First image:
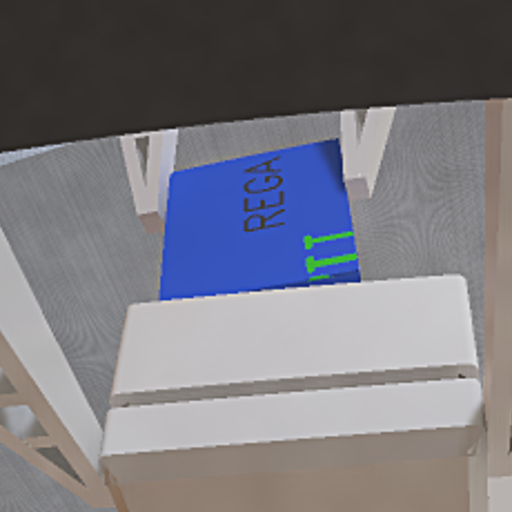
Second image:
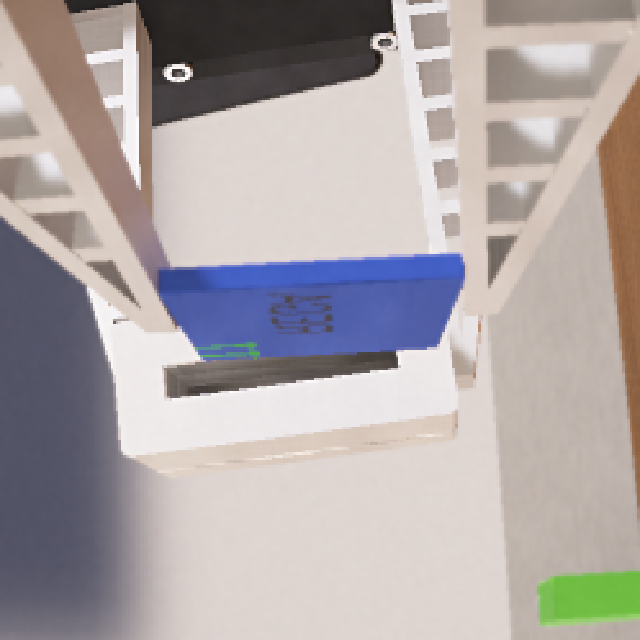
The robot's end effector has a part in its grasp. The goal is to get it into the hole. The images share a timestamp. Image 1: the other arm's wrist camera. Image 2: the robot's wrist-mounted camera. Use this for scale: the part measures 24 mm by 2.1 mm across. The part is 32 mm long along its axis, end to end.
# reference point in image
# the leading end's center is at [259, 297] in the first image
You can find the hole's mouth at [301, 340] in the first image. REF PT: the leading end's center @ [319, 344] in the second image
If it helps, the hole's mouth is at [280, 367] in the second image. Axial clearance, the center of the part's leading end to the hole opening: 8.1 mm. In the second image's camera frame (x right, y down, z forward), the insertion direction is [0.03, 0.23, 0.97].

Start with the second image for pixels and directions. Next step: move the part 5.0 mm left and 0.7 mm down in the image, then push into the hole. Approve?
No. Tilt the part's rear end 4° left, pivoting on its leading end. Twist it 4° counterclockwise, as seen from its rear end. Then make that move, and guide it straight in.
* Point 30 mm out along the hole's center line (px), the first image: [305, 187]
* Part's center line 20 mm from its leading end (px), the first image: [256, 205]
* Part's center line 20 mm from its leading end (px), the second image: [314, 304]
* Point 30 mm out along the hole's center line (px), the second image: [236, 300]
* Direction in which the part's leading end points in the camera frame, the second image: [-0.05, 0.20, 0.98]
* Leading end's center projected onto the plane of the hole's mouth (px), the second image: [326, 360]
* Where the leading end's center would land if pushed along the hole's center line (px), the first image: [256, 343]
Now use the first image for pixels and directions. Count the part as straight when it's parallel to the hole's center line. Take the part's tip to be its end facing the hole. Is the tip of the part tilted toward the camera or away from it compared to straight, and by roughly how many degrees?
Toward the camera, 3°
